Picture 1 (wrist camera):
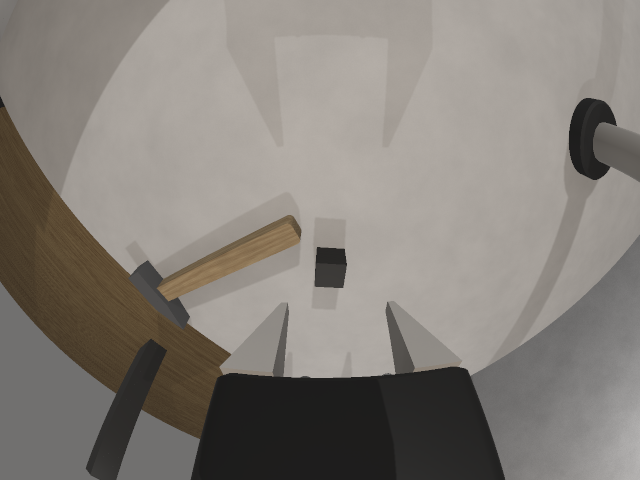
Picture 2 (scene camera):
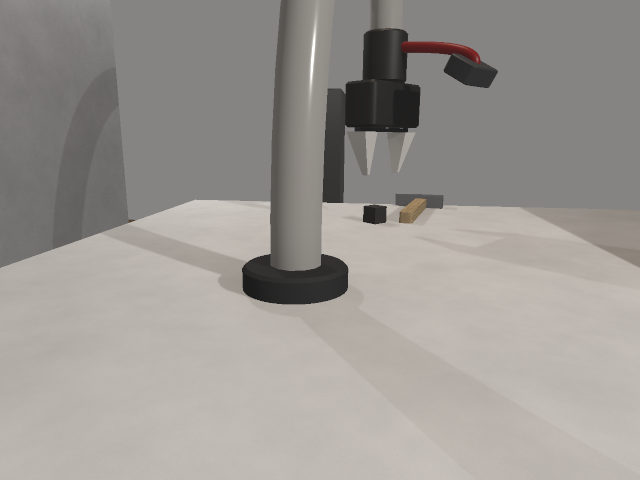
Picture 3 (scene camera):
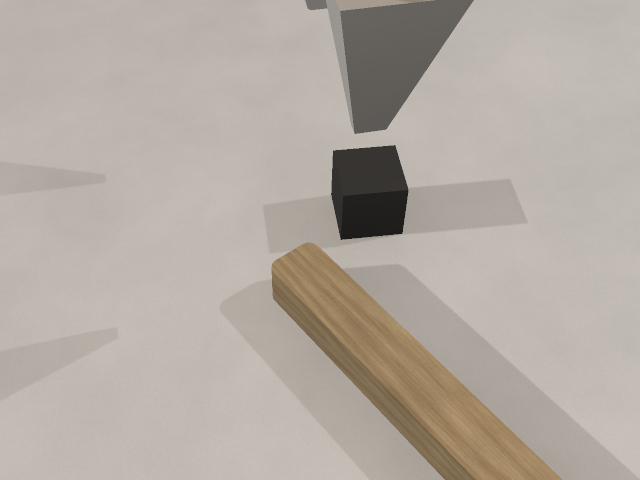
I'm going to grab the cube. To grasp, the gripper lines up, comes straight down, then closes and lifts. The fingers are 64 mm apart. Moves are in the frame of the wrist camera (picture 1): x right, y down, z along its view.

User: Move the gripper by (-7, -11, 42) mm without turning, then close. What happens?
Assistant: The fingers miss it, and close on air.

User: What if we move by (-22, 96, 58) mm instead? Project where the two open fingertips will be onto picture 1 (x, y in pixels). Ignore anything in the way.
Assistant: (275, 384) and (342, 385)

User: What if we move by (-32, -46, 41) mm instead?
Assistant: (254, 236) and (334, 236)
